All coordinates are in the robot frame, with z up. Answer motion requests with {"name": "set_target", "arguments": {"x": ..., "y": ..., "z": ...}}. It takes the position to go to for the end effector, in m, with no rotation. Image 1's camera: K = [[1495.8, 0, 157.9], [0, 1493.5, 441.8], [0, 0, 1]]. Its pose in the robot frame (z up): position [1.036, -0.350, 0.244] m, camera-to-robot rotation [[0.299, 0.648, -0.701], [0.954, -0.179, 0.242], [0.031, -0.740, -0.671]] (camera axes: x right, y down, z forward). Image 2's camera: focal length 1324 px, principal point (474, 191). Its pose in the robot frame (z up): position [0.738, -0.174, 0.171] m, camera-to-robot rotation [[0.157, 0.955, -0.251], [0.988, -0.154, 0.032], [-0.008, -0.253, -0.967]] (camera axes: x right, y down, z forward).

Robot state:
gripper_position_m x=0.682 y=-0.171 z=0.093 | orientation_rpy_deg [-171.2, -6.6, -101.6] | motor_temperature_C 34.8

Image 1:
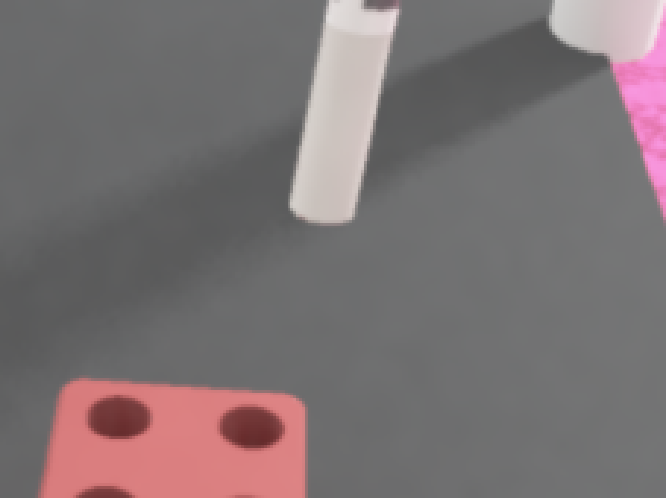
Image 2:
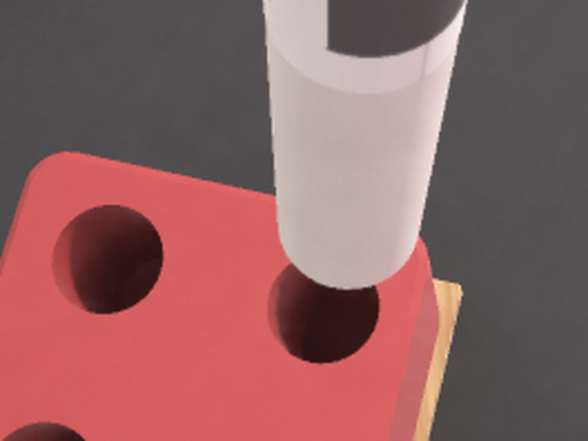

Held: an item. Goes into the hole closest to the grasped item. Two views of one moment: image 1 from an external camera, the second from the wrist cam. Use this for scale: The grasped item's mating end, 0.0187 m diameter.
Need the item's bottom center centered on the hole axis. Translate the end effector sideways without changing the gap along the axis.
{"name": "set_target", "arguments": {"x": 0.676, "y": -0.184, "z": 0.093}}
